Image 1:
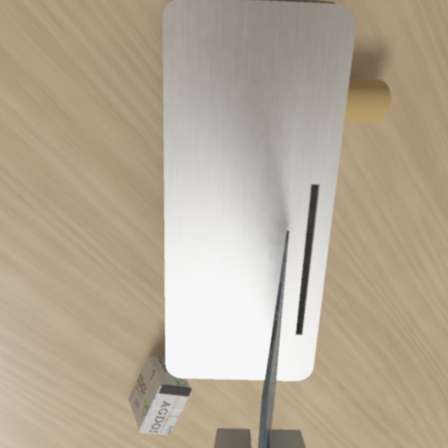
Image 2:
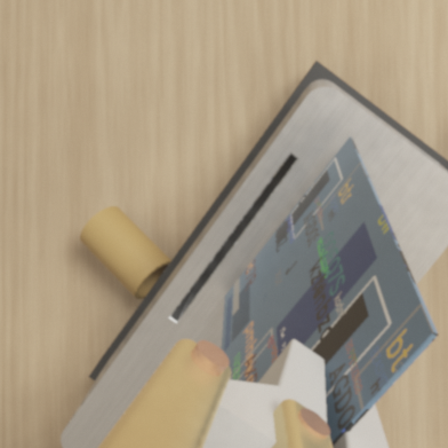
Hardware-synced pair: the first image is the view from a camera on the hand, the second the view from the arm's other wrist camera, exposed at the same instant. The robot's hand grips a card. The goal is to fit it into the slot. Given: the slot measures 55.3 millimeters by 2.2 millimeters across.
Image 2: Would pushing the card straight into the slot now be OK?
Not yet. Tilt the card's rear end 7° left and 9° closer to the camera, pivoting on its tip. Shift the card 12.1 mm left and 10.3 mm farther from the camera. Then push it straight in.
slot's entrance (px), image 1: [306, 264]
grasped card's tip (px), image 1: [281, 307]
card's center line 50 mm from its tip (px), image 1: [270, 401]
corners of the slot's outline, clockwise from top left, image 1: [311, 185], [318, 185], [302, 334], [295, 334]
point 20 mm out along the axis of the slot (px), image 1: [317, 296]
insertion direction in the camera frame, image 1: [-0.02, -0.37, 0.93]
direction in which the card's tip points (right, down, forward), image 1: [0.15, -0.27, 0.95]
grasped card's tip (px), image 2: [286, 220]
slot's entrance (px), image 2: [232, 240]
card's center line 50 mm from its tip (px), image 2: [298, 328]
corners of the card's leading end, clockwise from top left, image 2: [346, 140], [349, 142], [230, 293], [227, 291]
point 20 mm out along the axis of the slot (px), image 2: [223, 263]
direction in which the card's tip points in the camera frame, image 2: [-0.07, -0.40, 0.91]
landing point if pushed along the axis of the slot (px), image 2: [286, 215]
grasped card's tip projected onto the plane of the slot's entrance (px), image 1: [280, 300]
